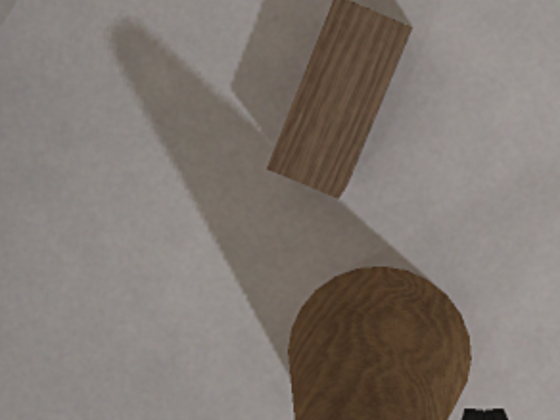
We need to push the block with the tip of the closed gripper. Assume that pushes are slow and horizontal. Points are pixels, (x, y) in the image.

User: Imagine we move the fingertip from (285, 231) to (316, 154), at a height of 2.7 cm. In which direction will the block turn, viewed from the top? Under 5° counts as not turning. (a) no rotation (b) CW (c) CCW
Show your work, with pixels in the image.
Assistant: In the image, it goes mostly up.
The center of mass is at (342, 95).
The push's line passes through the center of mass.
Pushing up, through the center of mass, slides it with almost no turn.
Answer: a
